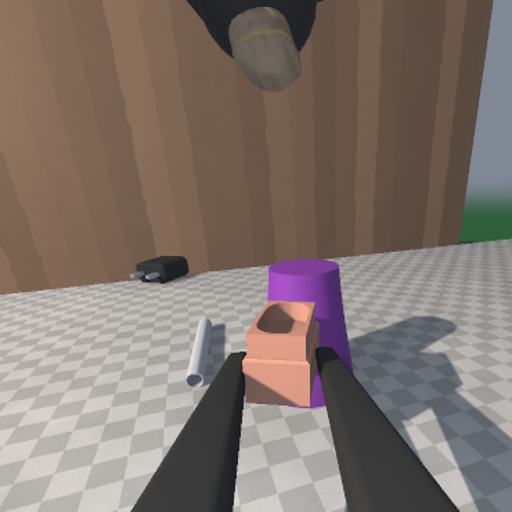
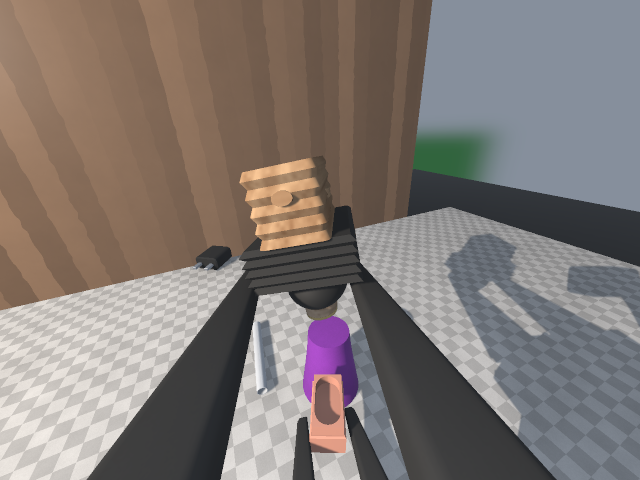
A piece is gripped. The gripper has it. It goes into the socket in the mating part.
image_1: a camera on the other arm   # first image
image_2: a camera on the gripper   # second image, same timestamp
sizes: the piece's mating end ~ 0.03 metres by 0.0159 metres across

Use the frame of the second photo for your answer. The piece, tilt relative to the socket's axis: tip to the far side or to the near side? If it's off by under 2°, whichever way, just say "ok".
Near side
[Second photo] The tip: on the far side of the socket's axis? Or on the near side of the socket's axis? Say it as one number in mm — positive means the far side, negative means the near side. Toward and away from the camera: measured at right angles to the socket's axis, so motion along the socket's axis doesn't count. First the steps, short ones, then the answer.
The second photo: tip at (324, 309), socket at (327, 398)
The first photo: tip at (273, 83), socket at (284, 316)
Let g be the gap along the axis, d the offset away from the second photo's camera, and s the offset to the right in the second photo
s ≈ -1.8 mm
In the second photo it looks 40.6 mm out along the axis: 0.52 g + 0.86 d + 0.01 s = 40.6
In the first photo it looks 67.6 mm out along the axis: 0.93 g + 0.36 d - 0.07 s = 67.6
Solving: g = 70.9 mm, d = 4.4 mm
Final answer: 4.4
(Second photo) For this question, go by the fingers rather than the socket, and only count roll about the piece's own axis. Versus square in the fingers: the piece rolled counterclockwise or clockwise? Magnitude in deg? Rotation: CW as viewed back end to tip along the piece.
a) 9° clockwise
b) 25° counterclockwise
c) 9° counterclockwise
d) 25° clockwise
a
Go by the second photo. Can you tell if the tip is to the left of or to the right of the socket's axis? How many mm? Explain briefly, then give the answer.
Tip at (324, 309), socket at (327, 398)
Gap along the axis ≈ 70.5 mm
Pushed straight in, it lands at (325, 391)
Its miss has a component of 2.7 px left
Scale that way ≈ 1.51 px/mm
Offset = 2.7 / 1.51 = 1.8 mm
Final answer: Left, 1.8 mm
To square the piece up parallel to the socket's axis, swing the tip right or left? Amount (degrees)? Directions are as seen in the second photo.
Left, 11°
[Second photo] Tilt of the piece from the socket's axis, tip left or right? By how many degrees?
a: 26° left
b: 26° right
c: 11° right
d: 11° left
c
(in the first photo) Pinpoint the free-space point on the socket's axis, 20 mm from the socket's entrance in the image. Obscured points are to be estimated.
(282, 260)
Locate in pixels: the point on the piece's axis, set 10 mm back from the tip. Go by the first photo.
(266, 43)
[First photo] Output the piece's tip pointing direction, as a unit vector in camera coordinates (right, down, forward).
[0.18, 0.95, 0.27]
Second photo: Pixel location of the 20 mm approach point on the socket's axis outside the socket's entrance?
(327, 378)
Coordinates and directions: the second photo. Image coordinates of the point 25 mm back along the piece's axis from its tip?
(315, 268)
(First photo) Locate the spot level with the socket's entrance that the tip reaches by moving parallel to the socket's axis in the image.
(281, 311)
